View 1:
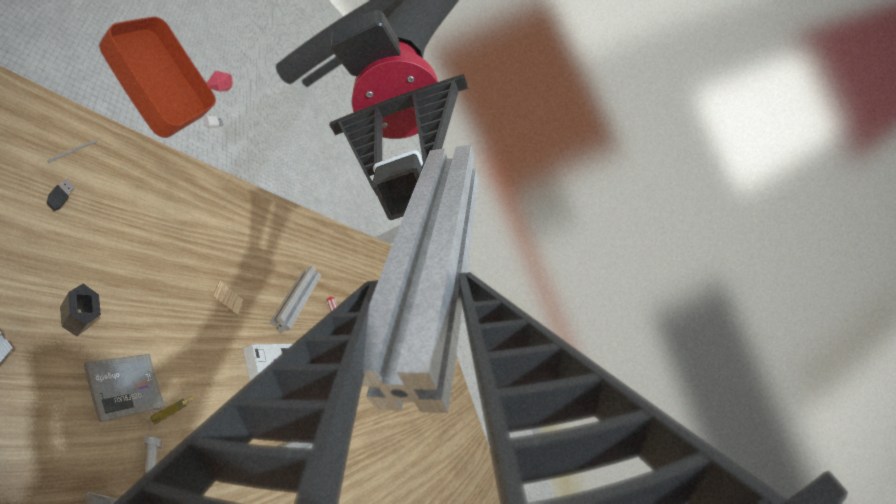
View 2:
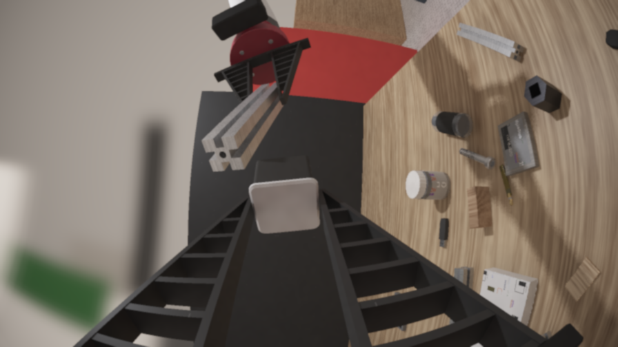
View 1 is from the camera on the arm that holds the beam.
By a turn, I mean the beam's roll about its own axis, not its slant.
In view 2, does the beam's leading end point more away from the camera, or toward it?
toward
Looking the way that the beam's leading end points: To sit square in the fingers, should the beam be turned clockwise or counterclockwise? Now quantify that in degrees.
clockwise, 9°
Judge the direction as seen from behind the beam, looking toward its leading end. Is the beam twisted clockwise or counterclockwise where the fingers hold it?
counterclockwise
